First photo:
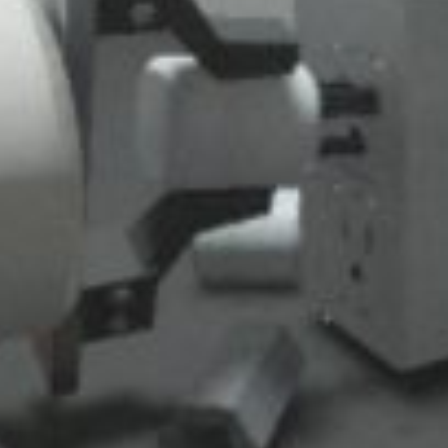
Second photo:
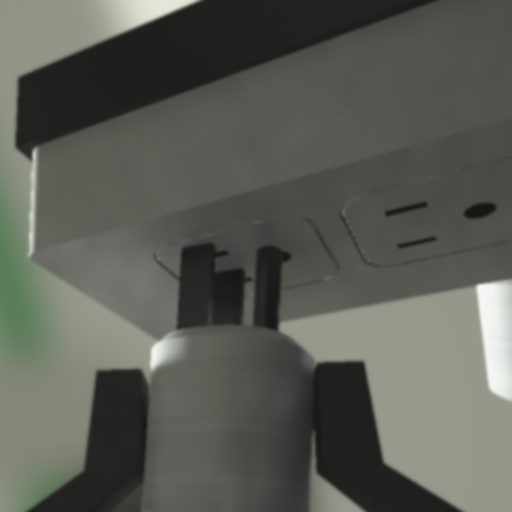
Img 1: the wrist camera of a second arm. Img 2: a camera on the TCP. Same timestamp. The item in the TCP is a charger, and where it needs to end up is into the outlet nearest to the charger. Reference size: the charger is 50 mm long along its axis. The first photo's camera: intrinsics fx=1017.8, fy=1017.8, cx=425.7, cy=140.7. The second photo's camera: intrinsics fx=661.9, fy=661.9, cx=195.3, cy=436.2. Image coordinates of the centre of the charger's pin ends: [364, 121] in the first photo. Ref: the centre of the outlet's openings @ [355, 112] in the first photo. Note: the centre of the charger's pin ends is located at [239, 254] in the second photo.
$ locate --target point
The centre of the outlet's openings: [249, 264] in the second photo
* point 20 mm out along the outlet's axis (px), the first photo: [278, 122]
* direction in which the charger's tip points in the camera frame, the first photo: [0.85, -0.02, 0.52]
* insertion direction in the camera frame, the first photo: [0.84, -0.13, 0.53]
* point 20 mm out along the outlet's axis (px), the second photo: [252, 362]
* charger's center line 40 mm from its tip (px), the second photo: [228, 471]
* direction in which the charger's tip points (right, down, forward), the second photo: [0.06, -0.99, 0.13]
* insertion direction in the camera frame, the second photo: [-0.02, -0.98, 0.21]
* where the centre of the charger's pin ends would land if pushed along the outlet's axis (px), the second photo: [239, 248]
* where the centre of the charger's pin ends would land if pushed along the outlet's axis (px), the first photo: [369, 120]

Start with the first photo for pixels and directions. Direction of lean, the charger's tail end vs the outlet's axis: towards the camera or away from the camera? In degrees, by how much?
away, 1°

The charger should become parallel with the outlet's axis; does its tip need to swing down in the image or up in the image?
up

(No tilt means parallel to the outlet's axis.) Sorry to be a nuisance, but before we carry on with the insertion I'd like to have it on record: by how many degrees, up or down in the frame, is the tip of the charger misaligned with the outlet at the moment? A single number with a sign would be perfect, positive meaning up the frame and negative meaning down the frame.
-6°

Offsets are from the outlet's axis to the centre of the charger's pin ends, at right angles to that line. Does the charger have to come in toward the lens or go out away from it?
out

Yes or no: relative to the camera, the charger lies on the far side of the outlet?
No

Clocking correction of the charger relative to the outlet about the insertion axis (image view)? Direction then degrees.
CW 3 deg

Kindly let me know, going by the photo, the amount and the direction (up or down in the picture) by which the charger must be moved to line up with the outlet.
Up, 2 mm

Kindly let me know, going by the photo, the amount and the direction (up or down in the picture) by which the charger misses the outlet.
Down, 2 mm

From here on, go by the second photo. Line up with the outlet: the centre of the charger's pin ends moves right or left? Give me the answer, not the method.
right

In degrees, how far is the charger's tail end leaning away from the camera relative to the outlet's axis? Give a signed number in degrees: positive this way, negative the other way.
4

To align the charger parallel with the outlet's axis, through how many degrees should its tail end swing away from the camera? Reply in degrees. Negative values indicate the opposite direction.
-4
